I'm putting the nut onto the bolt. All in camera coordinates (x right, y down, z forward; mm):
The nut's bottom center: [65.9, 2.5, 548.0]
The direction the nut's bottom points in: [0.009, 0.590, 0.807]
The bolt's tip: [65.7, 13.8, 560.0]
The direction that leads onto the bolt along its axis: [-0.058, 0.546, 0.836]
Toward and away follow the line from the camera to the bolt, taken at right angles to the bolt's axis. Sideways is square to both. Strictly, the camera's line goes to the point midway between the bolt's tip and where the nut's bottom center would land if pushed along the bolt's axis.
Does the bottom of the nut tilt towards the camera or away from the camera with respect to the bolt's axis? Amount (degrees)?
2° towards
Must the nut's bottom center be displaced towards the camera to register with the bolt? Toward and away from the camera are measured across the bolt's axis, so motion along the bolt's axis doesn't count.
Yes
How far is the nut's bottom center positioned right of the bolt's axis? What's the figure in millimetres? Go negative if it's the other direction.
-1.5
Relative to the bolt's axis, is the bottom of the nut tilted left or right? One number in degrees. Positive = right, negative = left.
5
